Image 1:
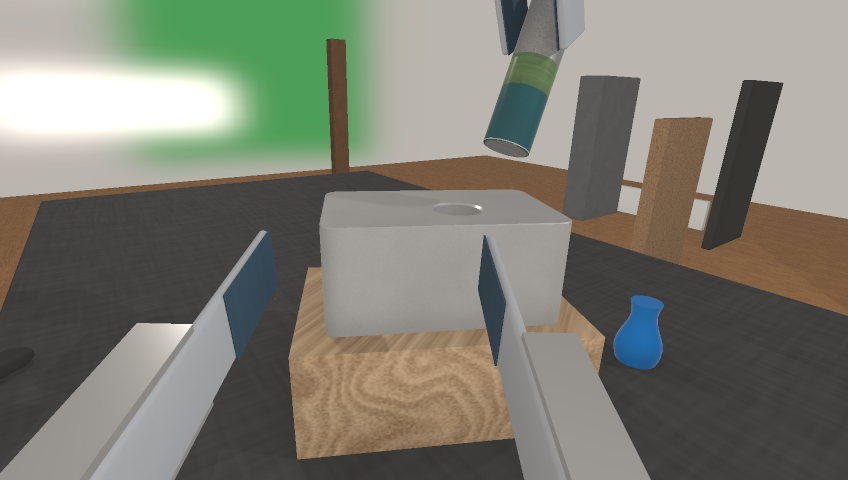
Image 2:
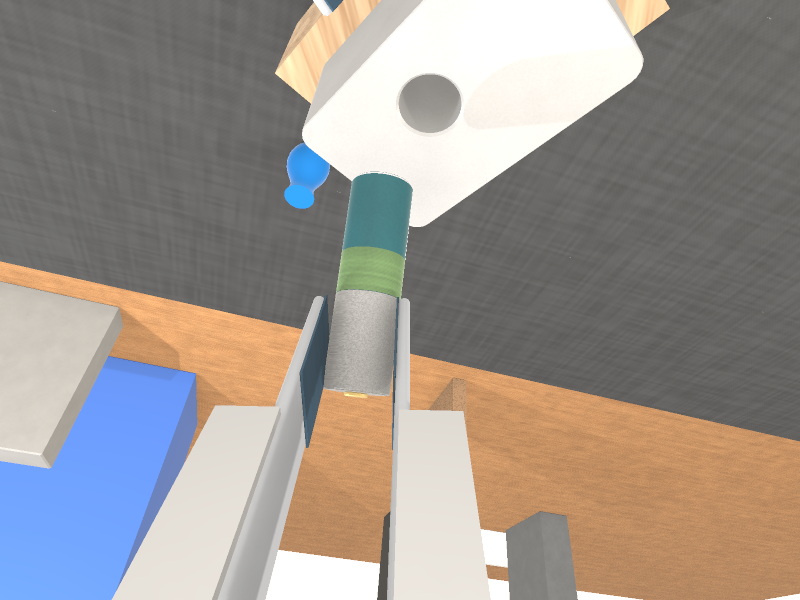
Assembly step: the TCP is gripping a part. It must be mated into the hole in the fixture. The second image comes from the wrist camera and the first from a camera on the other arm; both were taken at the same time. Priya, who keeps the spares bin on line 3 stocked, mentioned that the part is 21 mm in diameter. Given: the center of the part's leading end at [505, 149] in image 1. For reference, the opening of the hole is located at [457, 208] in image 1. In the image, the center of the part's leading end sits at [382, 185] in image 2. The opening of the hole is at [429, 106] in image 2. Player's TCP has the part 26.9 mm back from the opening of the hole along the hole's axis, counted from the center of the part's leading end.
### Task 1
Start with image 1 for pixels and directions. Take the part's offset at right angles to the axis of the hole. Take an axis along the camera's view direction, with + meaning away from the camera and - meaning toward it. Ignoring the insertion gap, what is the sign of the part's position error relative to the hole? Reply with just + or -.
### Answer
+
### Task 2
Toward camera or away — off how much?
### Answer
5.5 mm away from the camera.
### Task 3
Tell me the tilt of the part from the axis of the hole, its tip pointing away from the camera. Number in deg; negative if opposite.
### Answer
-21.8
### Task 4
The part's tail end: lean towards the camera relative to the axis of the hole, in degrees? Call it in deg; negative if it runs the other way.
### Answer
-21.8
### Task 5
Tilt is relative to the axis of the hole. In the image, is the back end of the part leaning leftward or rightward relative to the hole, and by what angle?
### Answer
Rightward, 14.6°
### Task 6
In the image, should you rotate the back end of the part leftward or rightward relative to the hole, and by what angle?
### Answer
Leftward, 14.6°
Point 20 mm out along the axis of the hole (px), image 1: [459, 164]
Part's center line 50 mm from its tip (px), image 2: [364, 329]
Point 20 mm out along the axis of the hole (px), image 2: [427, 139]
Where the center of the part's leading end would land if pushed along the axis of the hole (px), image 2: [389, 140]
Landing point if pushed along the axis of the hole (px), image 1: [500, 208]
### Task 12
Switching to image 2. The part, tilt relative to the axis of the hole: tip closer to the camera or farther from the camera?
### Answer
Closer
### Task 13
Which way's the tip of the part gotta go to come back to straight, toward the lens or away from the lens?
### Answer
Away
